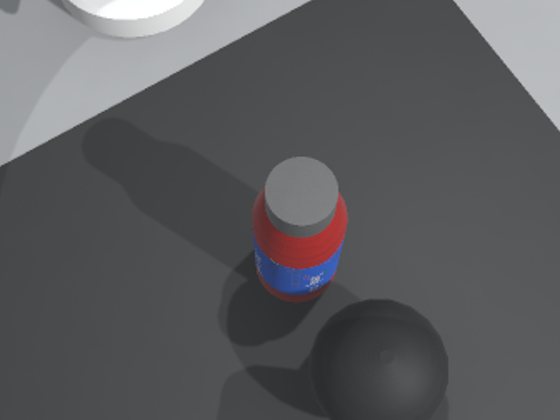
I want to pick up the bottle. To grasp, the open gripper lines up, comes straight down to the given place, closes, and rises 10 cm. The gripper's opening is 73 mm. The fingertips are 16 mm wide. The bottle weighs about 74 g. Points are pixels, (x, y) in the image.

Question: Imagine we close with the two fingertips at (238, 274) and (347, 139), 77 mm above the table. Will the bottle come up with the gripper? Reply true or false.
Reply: true
